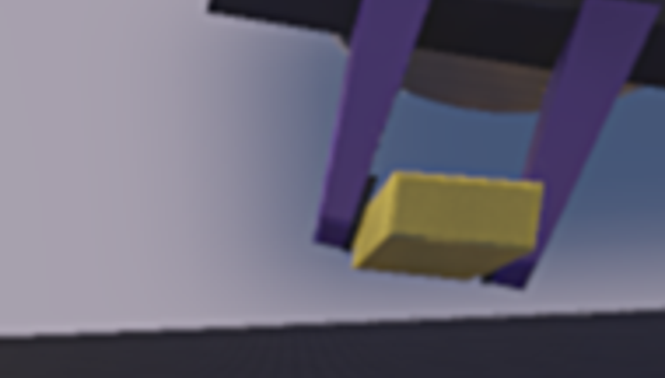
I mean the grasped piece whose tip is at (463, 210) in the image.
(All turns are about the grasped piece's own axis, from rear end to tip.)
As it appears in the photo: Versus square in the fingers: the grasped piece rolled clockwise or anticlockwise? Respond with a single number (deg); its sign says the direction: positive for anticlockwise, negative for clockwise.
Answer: 9
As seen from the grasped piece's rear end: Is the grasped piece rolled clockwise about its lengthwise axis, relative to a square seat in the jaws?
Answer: Yes
